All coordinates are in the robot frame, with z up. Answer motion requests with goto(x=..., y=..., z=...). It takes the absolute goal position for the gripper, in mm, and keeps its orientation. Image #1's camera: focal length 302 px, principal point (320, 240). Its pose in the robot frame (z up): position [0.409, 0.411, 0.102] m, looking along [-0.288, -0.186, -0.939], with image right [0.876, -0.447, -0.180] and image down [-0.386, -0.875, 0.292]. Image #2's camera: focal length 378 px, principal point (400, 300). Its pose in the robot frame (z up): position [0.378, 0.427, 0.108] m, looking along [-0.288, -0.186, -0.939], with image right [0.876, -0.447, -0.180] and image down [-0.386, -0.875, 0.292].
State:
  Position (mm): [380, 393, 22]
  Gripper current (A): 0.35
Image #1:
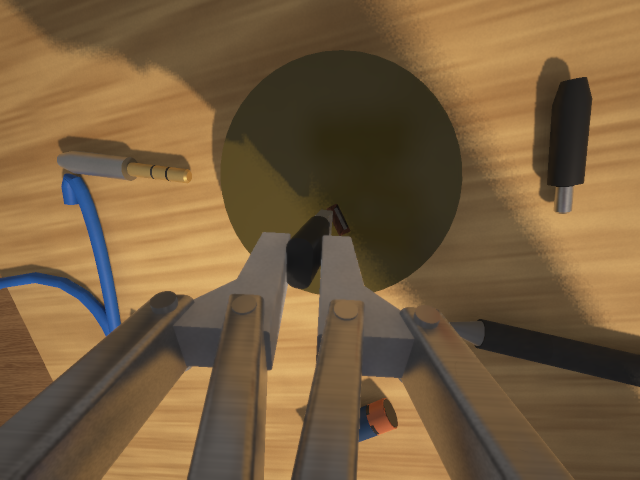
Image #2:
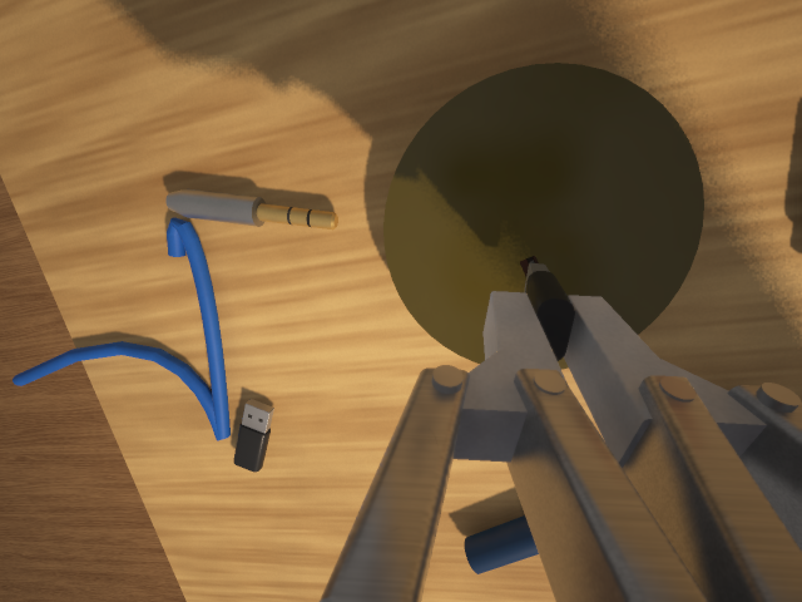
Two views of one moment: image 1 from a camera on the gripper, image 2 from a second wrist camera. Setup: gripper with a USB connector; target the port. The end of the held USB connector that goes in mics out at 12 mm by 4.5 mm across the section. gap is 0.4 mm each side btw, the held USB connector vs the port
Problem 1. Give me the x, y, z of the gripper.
[380, 393, 22]
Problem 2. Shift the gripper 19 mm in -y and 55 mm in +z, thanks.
goto(x=380, y=374, z=77)
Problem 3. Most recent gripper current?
0.35 A
